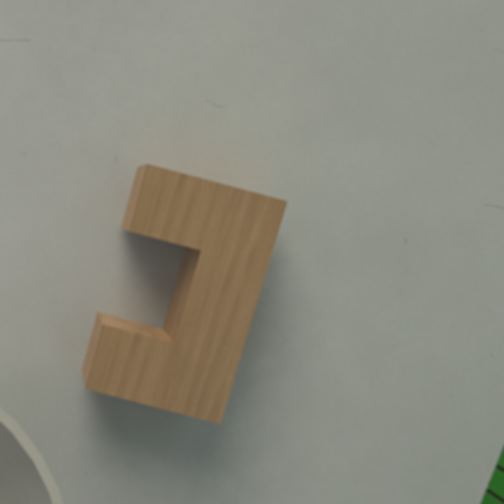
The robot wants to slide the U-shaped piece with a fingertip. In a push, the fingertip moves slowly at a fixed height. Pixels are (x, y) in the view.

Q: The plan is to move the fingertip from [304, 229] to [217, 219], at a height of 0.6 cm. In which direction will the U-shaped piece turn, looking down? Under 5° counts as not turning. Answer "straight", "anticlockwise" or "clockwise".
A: anticlockwise
